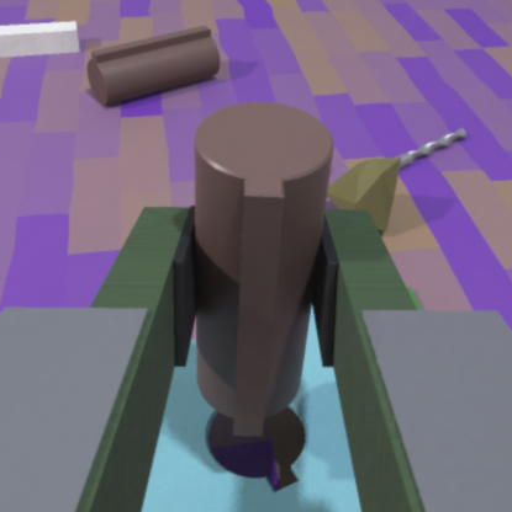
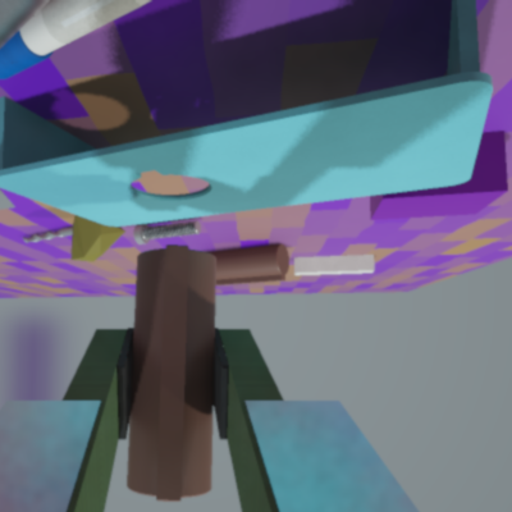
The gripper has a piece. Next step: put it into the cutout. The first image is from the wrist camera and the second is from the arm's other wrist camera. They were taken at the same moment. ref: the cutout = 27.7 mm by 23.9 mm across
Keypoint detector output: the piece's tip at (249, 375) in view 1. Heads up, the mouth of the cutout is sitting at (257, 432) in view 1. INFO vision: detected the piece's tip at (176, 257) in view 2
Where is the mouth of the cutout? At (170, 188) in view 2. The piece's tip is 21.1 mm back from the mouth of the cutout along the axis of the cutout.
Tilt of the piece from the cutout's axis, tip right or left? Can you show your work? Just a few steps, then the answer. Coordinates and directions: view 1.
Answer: Tip at (249, 375)
50 mm back along its center line: (260, 206)
If it were straight, that would be at (251, 196)
The difference has a component of 9.2 px right
At about 5.42 px/mm, that's 9.2 / 5.42 = 1.7 mm
Its rear end leans asin(1.7 / 50) = 2° that way, so its tip points left
Answer: Left
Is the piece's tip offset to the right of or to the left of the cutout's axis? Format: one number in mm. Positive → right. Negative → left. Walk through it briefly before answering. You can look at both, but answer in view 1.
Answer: Tip at (249, 375), cutout at (257, 432)
Gap along the axis ≈ 21.1 mm
Pushed straight in, it lands at (248, 433)
Its miss has a component of 8.4 px left
Scale that way ≈ 4.1 px/mm
Offset = 8.4 / 4.1 = 2.0 mm
Answer: -2.0
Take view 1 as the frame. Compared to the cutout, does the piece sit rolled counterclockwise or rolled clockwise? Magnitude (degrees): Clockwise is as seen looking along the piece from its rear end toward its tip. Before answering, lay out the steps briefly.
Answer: Across its tip, its midline runs from (199, 374) to (298, 376)
Matched to the cutout, that would run from (203, 393) to (292, 358)
So it's rolled about 27° clockwise
Answer: Clockwise, 27 degrees
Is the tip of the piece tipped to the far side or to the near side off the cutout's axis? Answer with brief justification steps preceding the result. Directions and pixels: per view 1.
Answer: Tip at (249, 375)
50 mm back along its center line: (260, 206)
If it were straight, that would be at (251, 196)
The difference has a component of 9.5 px to the near side
At about 3.16 px/mm, that's 9.5 / 3.16 = 3.0 mm
Its rear end leans asin(3.0 / 50) = 3° that way, so its tip points to the far side
Answer: Far side
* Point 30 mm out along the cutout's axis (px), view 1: (258, 347)
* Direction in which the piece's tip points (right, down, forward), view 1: [-0.08, 0.78, 0.62]
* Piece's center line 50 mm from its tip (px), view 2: (171, 430)
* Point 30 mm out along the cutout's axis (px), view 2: (169, 287)
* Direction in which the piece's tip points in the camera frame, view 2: [0.03, -0.99, 0.15]
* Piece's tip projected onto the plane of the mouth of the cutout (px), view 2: (176, 188)
